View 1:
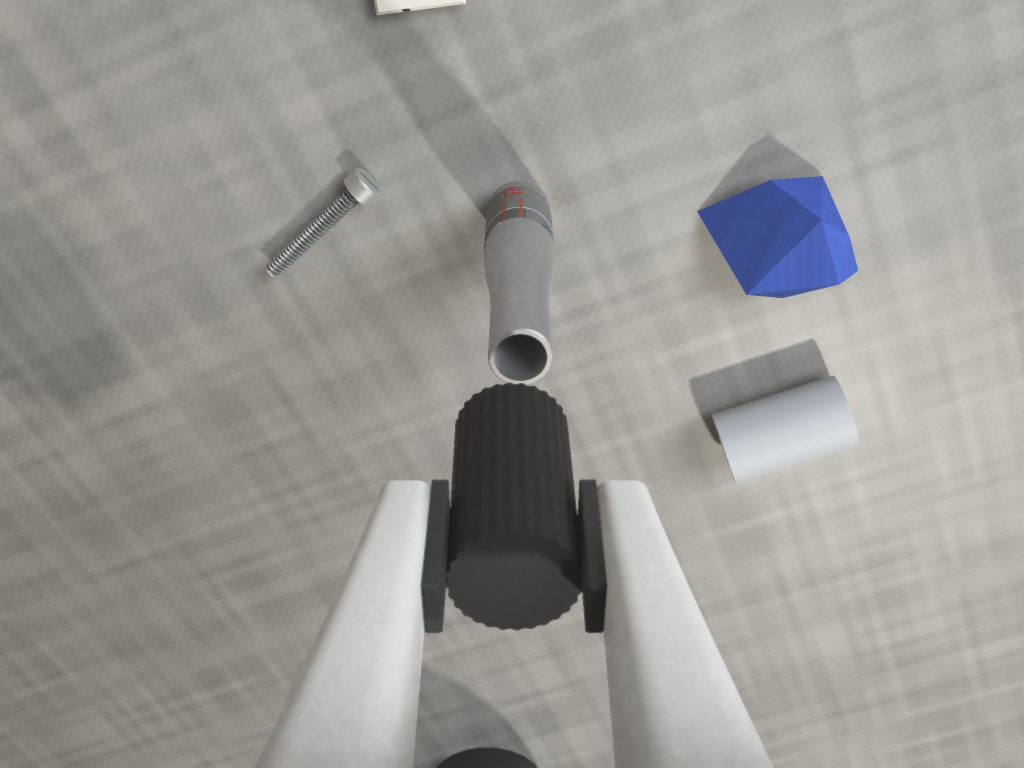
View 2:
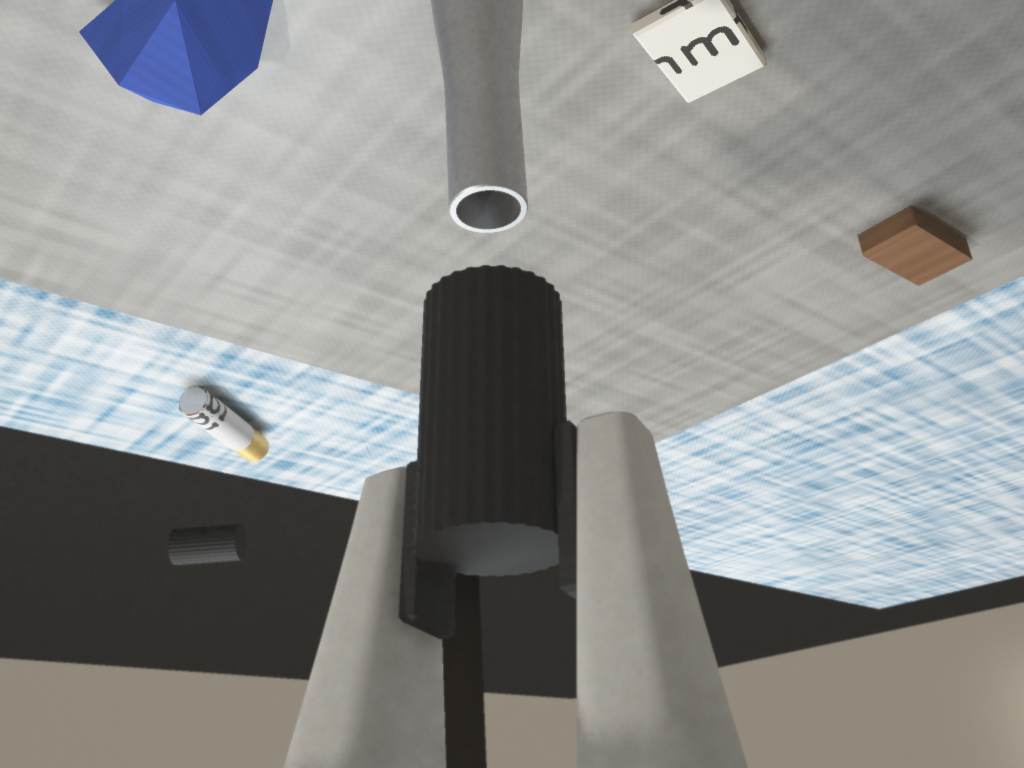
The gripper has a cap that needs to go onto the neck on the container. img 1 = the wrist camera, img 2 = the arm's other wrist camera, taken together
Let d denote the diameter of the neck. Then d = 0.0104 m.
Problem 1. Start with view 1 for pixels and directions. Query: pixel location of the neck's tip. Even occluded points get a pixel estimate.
(520, 357)
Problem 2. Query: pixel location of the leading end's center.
(511, 429)
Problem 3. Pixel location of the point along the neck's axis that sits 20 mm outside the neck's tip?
(521, 425)
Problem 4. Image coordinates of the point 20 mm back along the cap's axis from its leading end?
(513, 523)
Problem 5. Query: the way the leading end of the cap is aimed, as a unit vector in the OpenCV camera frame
[-0.01, -0.55, 0.83]
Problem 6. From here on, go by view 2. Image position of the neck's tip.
(488, 210)
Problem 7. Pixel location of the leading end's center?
(492, 305)
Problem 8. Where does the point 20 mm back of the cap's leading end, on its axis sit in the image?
(492, 459)
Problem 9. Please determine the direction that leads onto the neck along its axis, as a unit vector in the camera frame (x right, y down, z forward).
[-0.06, -0.89, 0.45]
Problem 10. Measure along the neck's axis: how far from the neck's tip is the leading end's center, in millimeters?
16.3 mm
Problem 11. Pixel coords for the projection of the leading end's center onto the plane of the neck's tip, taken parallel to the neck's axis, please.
(486, 194)
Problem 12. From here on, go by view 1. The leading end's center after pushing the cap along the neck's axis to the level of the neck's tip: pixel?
(511, 374)
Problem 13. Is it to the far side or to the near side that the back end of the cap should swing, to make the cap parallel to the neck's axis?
near side
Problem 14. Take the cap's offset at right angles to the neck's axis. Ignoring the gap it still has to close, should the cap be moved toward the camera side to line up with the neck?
Yes
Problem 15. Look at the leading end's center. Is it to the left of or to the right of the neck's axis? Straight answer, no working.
left
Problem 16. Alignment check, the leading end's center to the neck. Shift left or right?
right
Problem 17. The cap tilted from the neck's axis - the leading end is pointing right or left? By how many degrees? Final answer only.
left, 1°
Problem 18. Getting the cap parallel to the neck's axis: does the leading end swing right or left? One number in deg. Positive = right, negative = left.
1
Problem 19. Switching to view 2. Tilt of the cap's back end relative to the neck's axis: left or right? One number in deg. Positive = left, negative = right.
3
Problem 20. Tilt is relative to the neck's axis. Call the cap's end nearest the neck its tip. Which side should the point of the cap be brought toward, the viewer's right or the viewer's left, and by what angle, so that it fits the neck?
The viewer's left, 3°
